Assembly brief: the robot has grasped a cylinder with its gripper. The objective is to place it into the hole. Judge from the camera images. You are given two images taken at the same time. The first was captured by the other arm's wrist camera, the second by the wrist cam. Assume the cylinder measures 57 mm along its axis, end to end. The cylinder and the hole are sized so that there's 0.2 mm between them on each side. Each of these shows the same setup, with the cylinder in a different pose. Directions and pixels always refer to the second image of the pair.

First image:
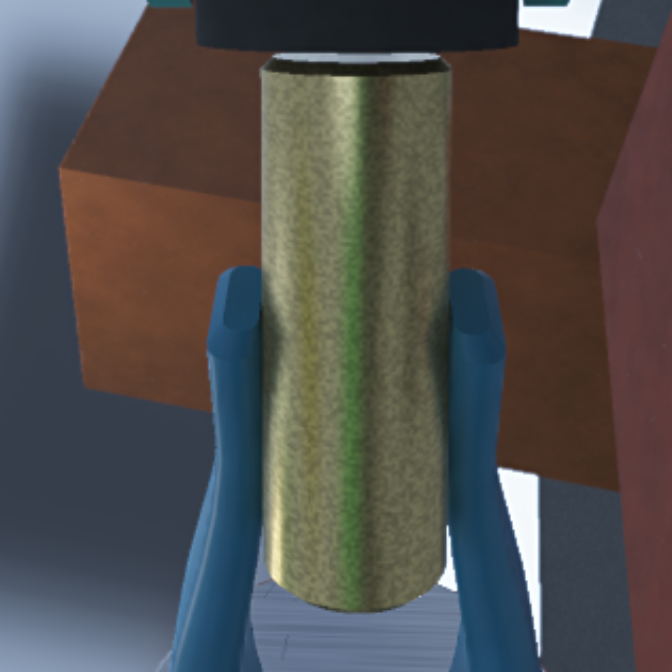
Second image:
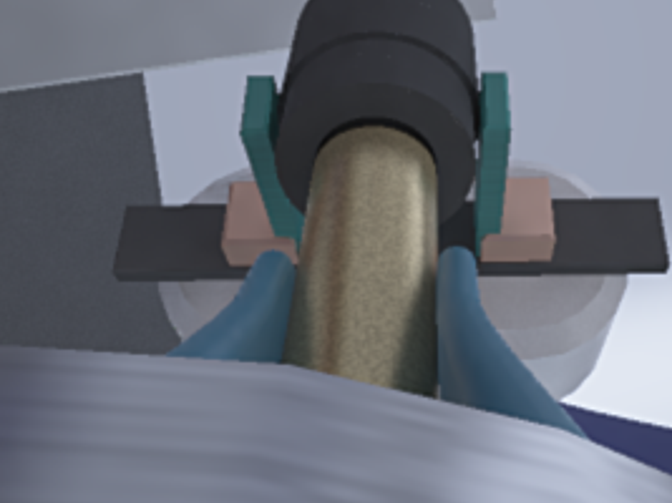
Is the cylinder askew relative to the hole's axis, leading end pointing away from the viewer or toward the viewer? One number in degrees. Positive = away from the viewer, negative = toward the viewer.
0
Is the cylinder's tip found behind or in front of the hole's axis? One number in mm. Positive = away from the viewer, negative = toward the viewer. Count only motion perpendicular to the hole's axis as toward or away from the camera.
0.0
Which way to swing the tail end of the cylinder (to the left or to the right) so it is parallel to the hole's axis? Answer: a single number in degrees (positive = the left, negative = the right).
0
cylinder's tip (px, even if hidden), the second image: (375, 171)
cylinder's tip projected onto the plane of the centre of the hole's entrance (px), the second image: (375, 166)

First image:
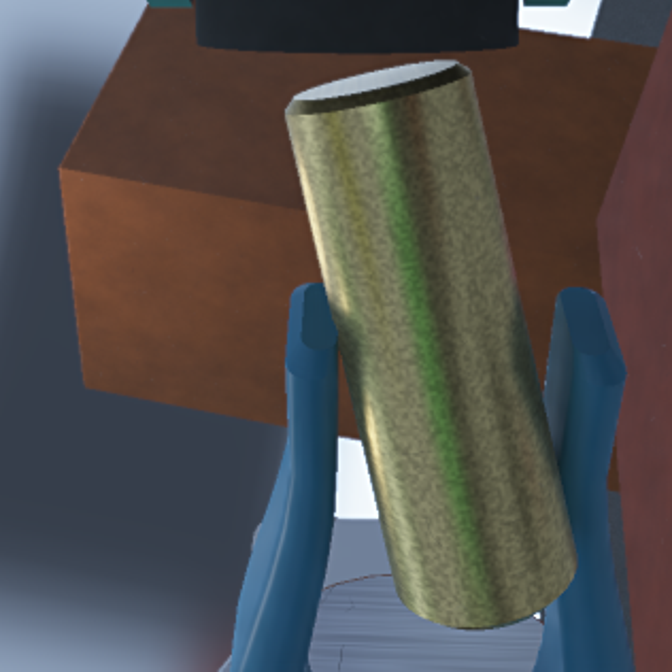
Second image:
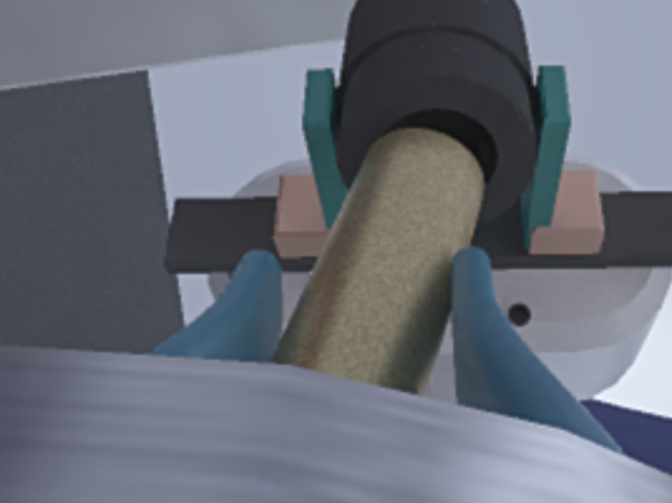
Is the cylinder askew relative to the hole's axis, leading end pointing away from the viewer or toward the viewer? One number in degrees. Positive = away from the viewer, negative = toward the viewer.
0
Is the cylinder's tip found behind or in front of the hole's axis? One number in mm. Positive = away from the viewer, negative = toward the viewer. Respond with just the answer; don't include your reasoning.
0.2
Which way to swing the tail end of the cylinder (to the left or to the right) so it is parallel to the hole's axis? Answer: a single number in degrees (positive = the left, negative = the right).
-13
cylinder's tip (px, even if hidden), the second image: (425, 174)
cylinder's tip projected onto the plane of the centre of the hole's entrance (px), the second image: (425, 159)

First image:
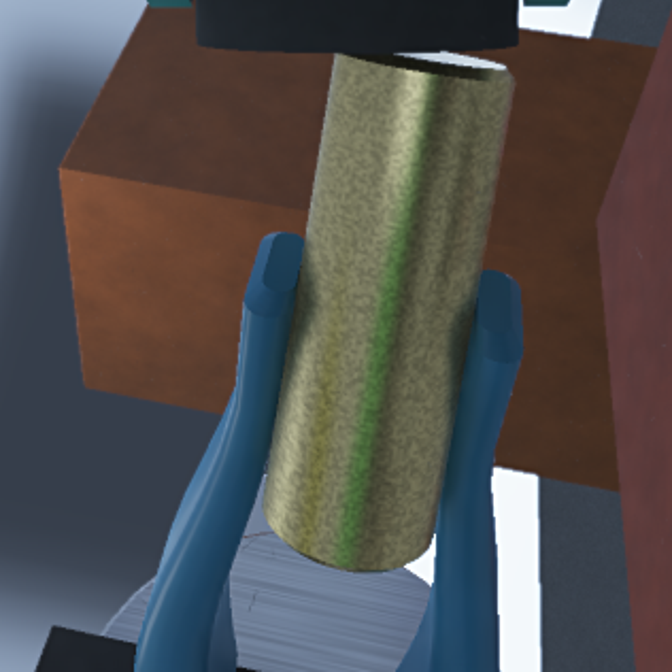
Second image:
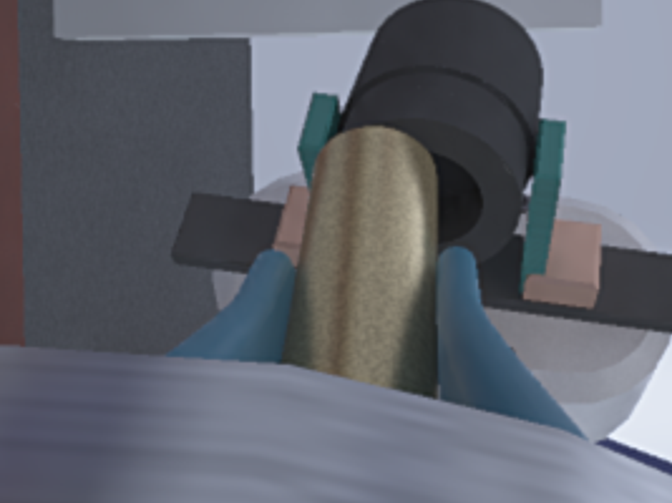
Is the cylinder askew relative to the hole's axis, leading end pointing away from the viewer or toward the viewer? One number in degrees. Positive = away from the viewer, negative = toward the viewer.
3
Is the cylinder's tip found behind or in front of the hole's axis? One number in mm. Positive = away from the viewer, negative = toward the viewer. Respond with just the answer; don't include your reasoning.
-4.3
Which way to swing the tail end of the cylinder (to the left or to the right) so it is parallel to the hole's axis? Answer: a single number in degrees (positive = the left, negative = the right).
9
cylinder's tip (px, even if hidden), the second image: (375, 171)
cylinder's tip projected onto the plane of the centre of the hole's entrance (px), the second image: (377, 166)

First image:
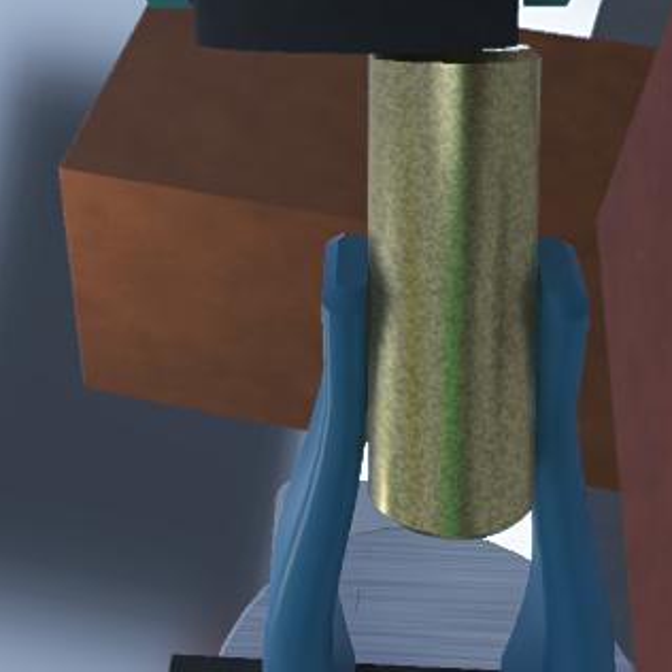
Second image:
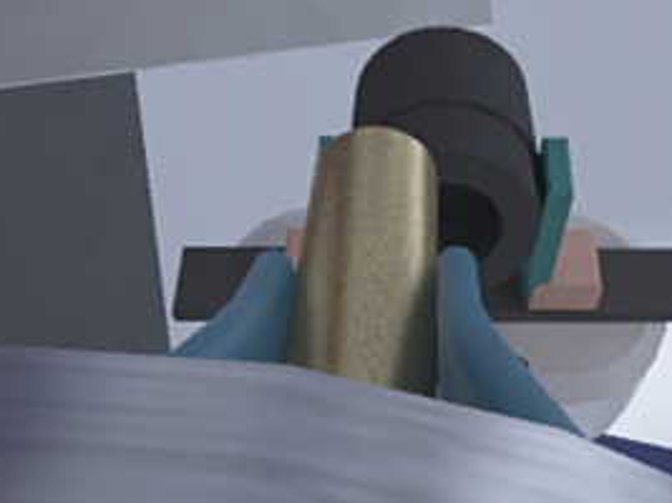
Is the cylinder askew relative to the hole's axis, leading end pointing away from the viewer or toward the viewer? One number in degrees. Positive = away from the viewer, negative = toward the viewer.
0
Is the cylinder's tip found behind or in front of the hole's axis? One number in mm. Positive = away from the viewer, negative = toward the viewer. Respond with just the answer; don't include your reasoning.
-13.4
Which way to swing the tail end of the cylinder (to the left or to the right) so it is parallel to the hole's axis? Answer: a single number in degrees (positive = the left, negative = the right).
0
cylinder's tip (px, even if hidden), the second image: (375, 171)
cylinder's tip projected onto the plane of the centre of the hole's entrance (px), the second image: (375, 167)

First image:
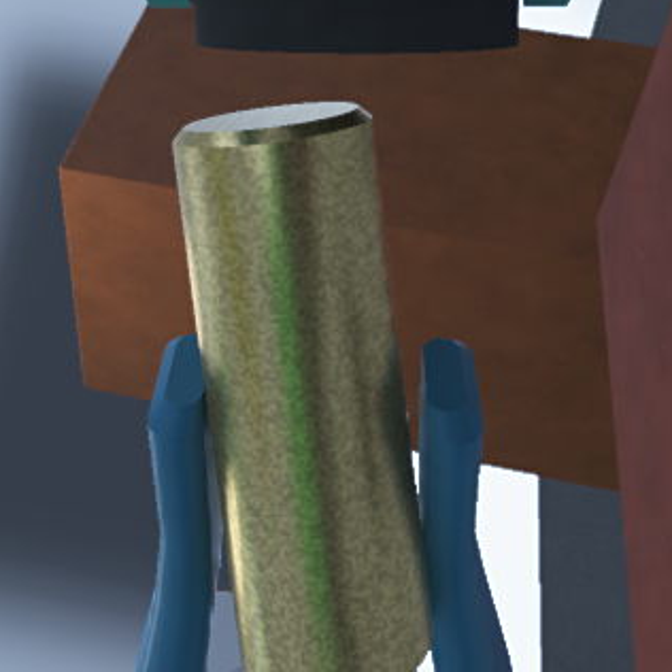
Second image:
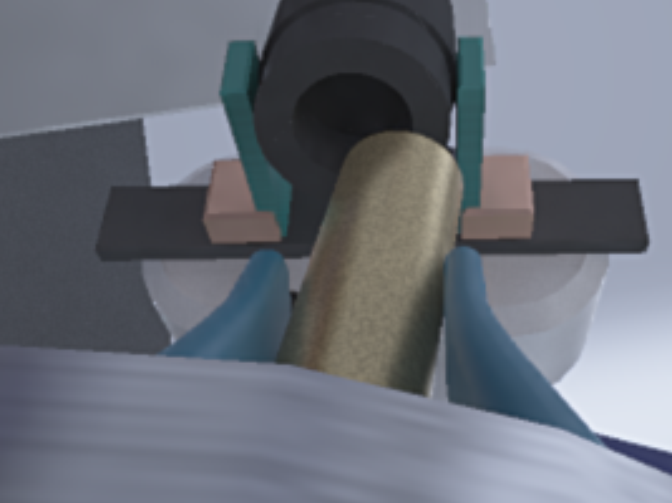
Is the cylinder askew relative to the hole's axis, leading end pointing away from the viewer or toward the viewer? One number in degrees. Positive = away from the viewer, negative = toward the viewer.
-1
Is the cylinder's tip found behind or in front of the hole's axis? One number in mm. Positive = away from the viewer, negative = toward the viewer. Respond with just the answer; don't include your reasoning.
5.1
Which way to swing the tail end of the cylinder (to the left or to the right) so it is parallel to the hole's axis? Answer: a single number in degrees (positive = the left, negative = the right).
-7
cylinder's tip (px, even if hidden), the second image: (402, 178)
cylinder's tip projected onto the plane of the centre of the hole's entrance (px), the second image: (403, 154)
